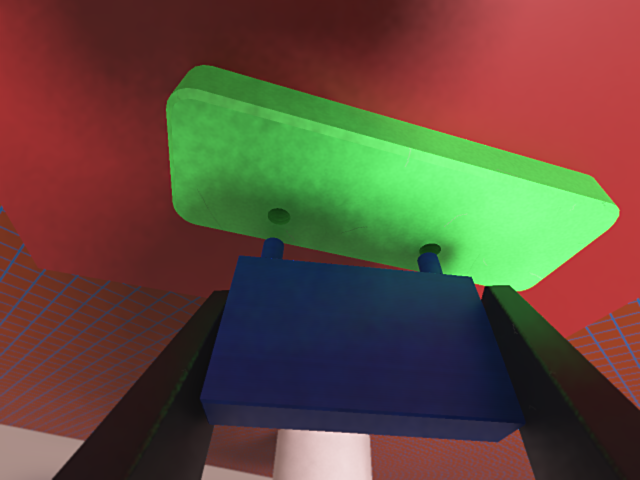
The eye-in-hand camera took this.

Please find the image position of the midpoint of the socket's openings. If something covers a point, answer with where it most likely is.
[357, 234]
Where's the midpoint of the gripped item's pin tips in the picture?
[351, 250]
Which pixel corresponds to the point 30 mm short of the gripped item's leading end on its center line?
[359, 368]
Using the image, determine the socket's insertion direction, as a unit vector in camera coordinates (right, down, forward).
[0.04, -0.74, 0.67]
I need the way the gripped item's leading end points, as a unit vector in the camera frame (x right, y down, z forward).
[0.02, -0.69, 0.73]
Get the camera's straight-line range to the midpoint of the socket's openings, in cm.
8.1 cm
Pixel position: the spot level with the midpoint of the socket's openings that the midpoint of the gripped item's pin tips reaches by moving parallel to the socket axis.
[351, 246]
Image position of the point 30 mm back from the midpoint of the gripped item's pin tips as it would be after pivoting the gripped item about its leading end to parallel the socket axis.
[354, 373]
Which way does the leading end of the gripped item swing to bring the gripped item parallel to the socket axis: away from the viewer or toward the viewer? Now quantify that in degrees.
toward, 4°
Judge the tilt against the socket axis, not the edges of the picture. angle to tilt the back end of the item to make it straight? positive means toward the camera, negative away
-4°
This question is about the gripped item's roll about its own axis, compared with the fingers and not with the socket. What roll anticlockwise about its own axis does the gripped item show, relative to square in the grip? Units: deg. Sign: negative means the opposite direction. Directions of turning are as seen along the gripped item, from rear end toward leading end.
-12
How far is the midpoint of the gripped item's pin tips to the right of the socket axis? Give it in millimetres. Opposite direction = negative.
-1.5
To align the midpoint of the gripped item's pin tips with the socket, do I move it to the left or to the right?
right
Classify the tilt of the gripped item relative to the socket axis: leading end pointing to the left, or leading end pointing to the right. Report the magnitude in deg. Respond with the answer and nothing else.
left, 2°
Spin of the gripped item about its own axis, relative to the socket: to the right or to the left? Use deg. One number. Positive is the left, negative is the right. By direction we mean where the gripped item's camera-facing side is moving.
9
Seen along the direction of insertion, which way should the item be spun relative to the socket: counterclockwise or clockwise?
It should be spun clockwise.
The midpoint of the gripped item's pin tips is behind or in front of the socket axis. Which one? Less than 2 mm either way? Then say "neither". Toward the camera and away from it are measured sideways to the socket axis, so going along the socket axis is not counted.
behind
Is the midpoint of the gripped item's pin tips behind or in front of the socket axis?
behind
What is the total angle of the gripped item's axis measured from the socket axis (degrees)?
4°
